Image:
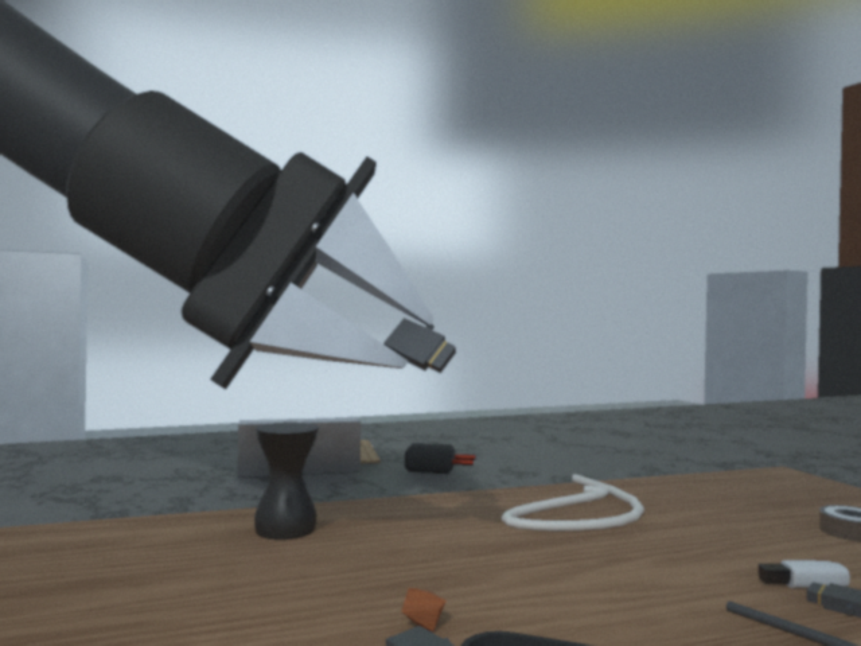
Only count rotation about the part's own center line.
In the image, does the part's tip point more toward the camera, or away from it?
toward
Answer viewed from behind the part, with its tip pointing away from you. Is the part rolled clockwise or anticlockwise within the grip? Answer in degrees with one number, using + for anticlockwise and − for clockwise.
+14
